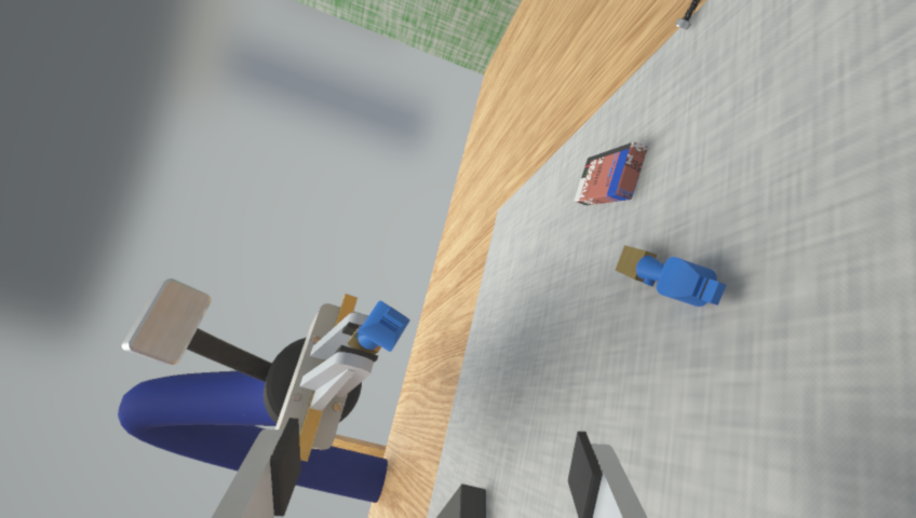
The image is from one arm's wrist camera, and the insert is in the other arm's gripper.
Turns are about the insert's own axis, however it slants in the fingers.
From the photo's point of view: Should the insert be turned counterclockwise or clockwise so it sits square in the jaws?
Counterclockwise

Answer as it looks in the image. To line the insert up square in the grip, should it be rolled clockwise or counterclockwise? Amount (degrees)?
Counterclockwise, 16°

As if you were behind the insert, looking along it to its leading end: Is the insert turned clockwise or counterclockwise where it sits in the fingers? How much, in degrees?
Counterclockwise, 16°
